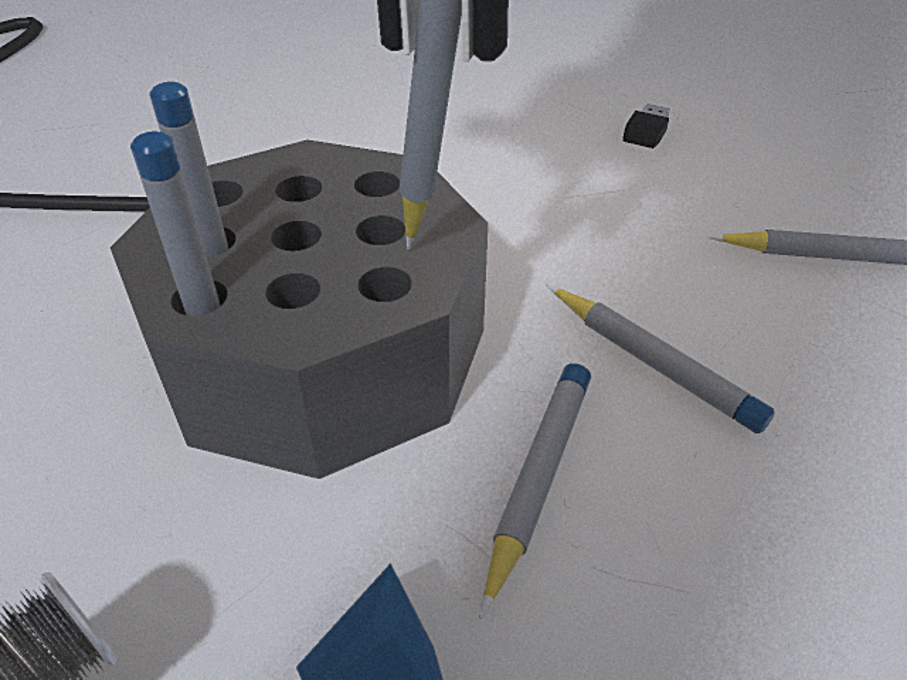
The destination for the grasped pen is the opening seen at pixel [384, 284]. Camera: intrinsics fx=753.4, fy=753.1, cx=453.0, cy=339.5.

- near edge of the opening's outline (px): [385, 302]
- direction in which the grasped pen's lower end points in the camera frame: [-0.14, 0.63, 0.76]

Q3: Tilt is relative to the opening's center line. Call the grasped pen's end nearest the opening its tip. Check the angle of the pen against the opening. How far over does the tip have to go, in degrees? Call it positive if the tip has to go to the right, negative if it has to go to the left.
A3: +7.4°

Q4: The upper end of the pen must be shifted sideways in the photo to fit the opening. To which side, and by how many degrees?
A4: Left, 7.4°
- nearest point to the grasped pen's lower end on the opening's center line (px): [384, 279]
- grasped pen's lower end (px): [408, 248]

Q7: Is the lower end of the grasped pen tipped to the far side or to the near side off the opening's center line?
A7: far side

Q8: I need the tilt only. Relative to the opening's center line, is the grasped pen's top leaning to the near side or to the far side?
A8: near side

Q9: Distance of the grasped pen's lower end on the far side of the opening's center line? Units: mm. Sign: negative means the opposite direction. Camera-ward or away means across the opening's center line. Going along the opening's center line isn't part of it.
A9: 14
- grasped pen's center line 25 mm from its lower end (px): [417, 181]

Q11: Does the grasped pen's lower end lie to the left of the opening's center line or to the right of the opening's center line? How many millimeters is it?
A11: 8 mm right
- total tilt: 9.9 degrees
